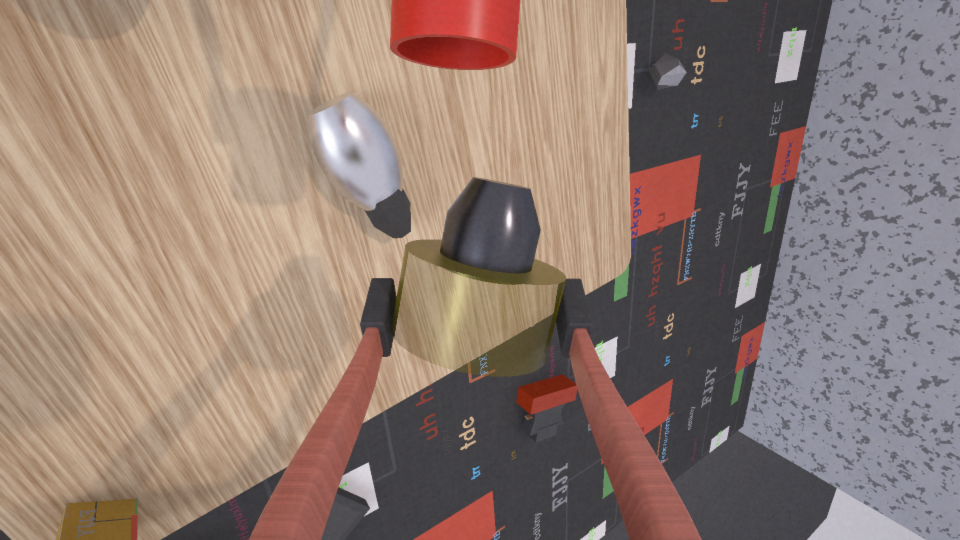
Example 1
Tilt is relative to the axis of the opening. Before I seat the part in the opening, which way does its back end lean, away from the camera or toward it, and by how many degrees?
Away from the camera, by 2.8 degrees.
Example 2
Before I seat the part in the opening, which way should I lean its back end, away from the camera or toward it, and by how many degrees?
Toward the camera, by 2.8 degrees.
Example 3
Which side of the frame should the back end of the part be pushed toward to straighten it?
Right
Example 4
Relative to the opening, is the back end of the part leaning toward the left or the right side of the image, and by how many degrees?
Toward the left side, 7.5 degrees
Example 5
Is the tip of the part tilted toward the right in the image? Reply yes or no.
yes
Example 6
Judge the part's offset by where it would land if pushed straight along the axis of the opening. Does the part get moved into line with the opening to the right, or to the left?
left
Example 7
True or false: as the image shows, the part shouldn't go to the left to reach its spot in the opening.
False
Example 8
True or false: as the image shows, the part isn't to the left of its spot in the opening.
True
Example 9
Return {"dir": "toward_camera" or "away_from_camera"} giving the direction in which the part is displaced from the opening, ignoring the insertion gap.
{"dir": "away_from_camera"}
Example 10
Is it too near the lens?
No
